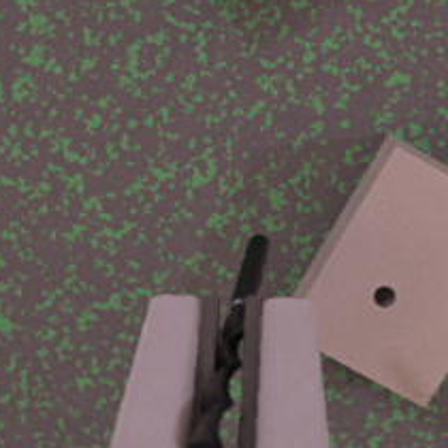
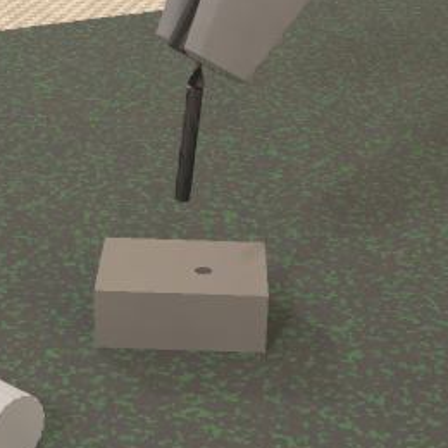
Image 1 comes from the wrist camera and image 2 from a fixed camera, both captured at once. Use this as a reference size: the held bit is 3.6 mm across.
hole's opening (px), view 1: (384, 297)
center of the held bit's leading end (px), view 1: (259, 244)
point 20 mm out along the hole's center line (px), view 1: (393, 333)
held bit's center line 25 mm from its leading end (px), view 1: (242, 306)
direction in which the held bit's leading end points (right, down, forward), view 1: [0.07, -0.30, 0.95]
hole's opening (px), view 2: (203, 270)
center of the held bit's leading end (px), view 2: (181, 200)
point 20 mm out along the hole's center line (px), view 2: (206, 198)
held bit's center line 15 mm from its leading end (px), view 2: (189, 137)
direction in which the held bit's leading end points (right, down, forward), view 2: [-0.11, 0.90, 0.43]
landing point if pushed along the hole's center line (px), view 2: (178, 323)
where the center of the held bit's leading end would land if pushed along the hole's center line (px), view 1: (267, 201)
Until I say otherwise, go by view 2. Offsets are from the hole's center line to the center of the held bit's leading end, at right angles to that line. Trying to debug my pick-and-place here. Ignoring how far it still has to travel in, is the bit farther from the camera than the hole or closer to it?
Closer
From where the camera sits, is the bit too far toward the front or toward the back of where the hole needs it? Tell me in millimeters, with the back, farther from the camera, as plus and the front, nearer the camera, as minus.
-30 mm
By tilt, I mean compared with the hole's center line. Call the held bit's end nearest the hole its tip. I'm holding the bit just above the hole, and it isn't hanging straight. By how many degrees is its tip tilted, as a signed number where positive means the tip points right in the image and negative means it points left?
-5°
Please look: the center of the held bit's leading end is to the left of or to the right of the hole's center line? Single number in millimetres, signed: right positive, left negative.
-6
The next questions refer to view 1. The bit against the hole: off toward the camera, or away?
toward the camera
